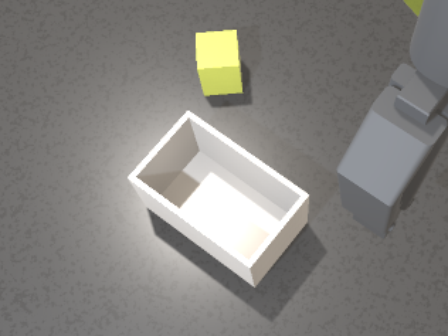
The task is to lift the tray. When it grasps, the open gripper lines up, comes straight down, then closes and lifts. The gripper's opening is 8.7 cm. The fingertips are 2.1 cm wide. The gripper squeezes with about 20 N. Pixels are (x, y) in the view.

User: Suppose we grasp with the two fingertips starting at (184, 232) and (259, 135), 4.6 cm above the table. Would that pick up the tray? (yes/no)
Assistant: no
